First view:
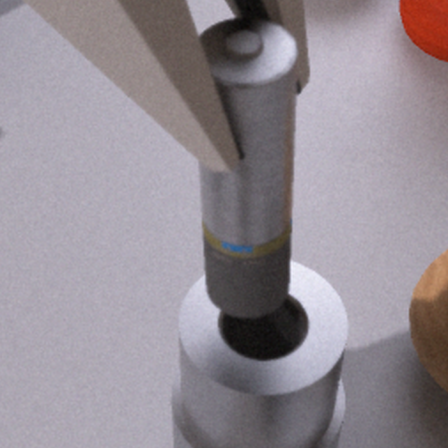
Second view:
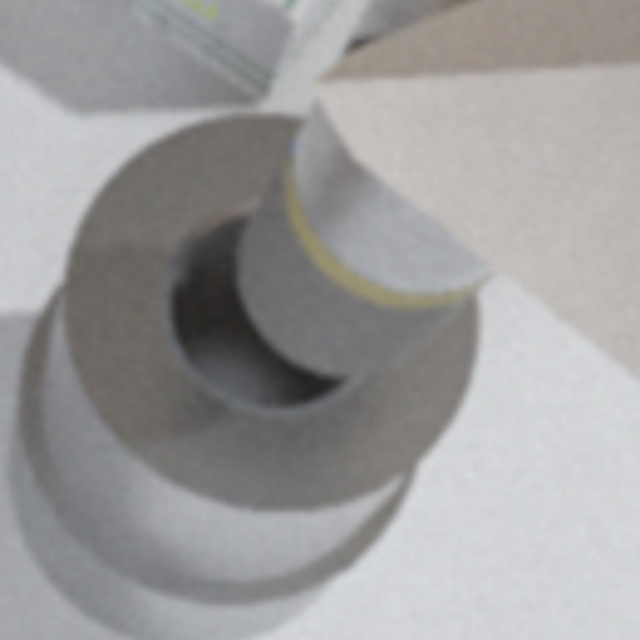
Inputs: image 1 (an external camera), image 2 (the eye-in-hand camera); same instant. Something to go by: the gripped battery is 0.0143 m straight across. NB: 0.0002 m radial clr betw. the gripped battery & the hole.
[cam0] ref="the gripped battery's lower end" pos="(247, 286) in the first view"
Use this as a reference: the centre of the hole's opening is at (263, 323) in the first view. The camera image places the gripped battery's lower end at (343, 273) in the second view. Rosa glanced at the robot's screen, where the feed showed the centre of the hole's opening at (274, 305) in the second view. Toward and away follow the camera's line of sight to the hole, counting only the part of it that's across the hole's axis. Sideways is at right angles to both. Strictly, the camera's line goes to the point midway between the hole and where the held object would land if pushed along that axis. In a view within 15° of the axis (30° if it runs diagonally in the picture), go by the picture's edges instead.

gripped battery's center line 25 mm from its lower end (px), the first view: (246, 182)
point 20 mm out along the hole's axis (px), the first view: (268, 251)
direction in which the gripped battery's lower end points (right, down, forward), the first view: [0.01, 0.53, 0.85]
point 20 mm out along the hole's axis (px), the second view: (329, 199)
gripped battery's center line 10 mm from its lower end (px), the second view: (380, 223)
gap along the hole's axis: 10 mm
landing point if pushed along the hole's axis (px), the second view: (314, 323)
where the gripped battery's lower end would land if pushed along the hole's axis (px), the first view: (246, 321)
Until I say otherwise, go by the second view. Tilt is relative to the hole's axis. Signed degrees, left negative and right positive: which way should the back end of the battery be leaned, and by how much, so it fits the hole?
-2°
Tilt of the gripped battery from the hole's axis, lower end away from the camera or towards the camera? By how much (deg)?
1° away
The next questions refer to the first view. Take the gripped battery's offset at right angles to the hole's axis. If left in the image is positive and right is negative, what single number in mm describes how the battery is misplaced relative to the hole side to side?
+3 mm
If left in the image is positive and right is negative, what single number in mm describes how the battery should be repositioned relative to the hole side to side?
-3 mm
